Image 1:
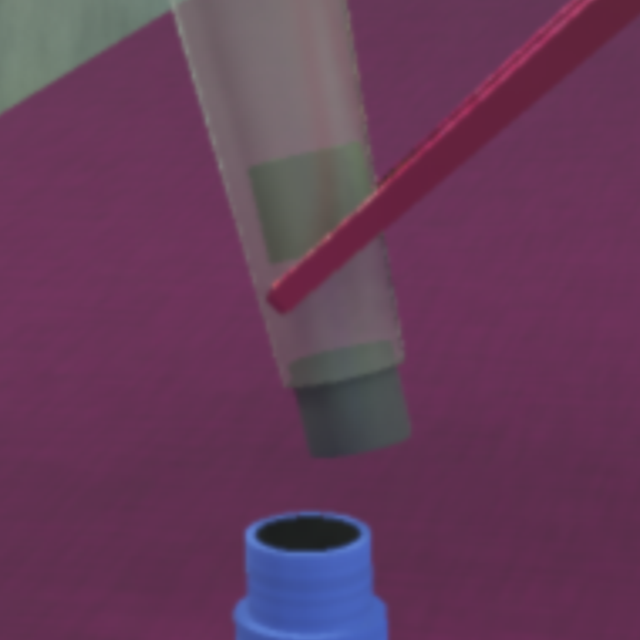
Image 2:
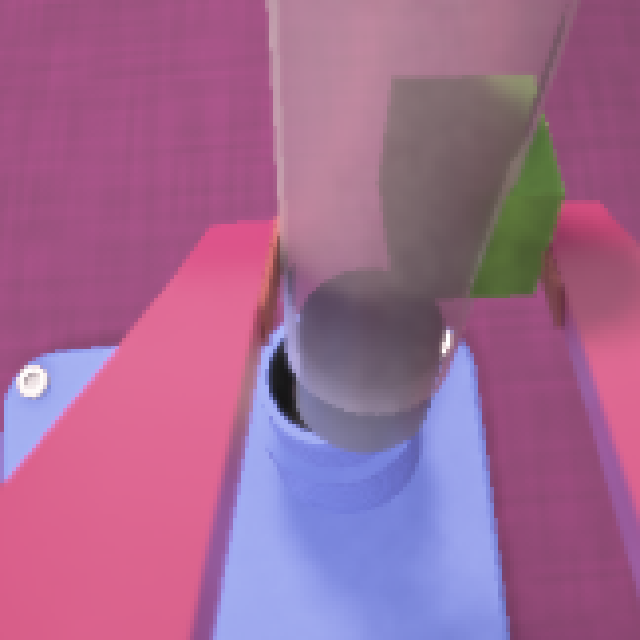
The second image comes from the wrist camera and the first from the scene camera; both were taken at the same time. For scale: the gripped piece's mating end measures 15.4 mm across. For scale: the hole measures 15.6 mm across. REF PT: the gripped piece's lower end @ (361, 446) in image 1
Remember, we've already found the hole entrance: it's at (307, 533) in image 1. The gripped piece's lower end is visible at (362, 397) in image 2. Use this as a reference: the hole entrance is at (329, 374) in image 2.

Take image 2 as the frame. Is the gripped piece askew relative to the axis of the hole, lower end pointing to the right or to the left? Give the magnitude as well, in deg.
left, 10 deg
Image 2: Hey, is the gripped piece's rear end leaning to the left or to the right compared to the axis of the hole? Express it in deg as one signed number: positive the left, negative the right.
-10
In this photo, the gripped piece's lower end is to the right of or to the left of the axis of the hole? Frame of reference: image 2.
right
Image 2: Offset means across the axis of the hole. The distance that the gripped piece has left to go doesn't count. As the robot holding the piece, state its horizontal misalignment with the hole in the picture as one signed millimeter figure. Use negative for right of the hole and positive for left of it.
-3.3 mm
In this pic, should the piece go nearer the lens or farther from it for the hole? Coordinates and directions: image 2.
Farther
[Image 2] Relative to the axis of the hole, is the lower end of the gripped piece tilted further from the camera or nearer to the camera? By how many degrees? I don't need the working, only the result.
nearer, 12 deg
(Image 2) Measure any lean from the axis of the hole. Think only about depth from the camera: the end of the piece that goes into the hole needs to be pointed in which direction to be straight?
Away from the camera
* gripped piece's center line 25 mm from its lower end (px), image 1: (322, 279)
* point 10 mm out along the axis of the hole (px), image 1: (305, 469)
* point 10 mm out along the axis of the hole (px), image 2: (322, 347)
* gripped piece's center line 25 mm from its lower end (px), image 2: (382, 263)
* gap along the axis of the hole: 12.4 mm
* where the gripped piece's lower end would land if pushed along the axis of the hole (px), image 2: (368, 427)
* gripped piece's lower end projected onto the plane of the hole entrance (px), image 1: (363, 526)
